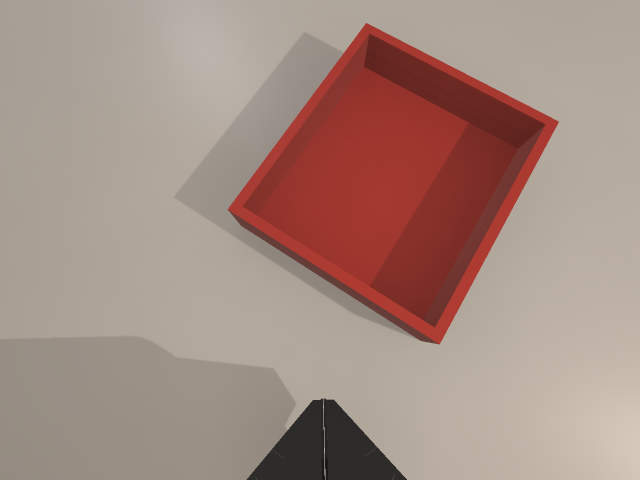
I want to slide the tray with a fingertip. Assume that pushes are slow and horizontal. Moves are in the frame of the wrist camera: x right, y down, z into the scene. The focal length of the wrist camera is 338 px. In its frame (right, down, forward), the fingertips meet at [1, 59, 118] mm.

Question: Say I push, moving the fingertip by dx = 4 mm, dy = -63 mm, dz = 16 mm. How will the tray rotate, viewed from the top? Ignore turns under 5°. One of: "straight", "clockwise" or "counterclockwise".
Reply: clockwise
